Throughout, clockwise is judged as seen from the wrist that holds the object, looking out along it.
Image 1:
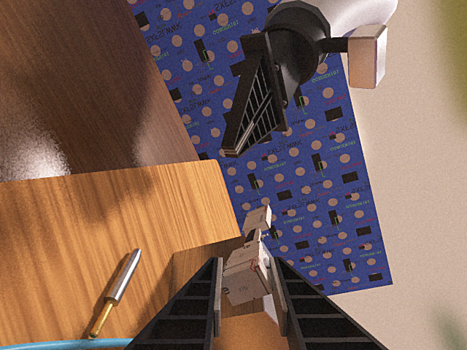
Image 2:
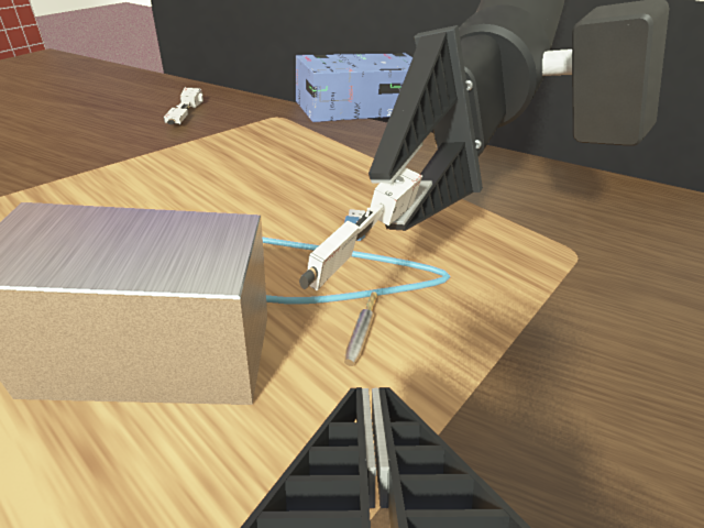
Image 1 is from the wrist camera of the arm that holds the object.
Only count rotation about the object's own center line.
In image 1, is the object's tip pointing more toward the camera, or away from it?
Away

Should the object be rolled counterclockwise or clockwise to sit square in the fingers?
Clockwise

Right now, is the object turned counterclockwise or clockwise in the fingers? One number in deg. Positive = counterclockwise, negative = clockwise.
27
